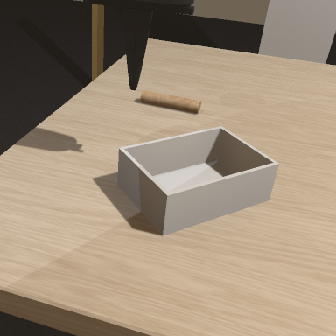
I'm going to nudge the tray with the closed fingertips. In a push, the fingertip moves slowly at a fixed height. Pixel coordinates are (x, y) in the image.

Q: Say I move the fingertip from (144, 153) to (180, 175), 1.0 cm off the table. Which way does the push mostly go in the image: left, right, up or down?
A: right

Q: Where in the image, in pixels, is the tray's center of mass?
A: (194, 179)

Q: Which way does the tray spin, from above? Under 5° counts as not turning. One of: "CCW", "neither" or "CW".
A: neither
